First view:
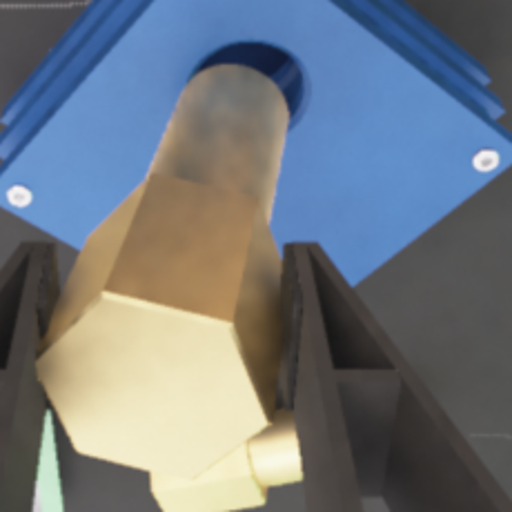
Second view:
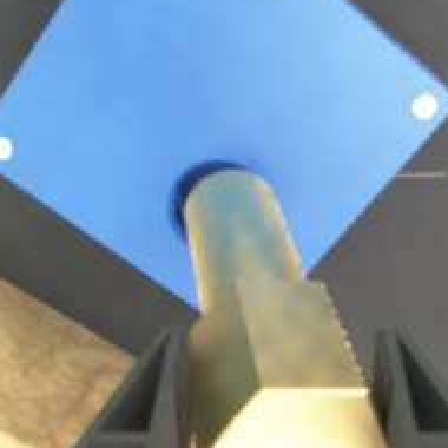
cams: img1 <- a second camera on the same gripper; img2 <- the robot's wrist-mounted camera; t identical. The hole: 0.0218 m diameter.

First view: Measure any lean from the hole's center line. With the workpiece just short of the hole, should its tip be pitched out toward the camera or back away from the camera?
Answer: Out toward the camera

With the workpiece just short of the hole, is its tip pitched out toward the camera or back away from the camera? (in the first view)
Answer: Back away from the camera

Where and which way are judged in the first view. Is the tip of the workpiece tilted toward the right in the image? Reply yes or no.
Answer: yes

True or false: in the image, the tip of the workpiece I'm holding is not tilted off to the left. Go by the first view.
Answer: True

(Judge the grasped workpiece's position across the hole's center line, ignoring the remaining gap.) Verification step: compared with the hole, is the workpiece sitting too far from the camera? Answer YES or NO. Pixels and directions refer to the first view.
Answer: YES

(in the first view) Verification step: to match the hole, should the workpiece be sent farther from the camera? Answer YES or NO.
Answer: NO

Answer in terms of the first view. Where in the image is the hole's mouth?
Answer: [248, 94]

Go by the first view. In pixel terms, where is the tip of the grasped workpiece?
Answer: [232, 116]

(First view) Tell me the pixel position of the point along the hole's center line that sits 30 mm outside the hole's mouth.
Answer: [258, 194]

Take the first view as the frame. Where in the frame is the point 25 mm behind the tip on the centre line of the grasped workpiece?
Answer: [212, 181]

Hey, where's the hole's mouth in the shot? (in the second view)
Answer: [218, 210]

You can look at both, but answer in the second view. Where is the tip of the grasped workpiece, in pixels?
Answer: [231, 212]

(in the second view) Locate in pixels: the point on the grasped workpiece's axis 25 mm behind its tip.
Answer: [247, 270]

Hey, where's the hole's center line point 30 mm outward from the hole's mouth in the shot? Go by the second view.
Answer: [208, 260]

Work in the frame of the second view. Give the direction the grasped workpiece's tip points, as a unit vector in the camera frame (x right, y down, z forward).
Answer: [-0.18, -0.57, 0.80]

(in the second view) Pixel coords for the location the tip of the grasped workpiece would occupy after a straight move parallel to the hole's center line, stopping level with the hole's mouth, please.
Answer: [232, 204]

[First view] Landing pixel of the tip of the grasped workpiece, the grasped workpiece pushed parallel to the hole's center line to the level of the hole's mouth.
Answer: [230, 100]
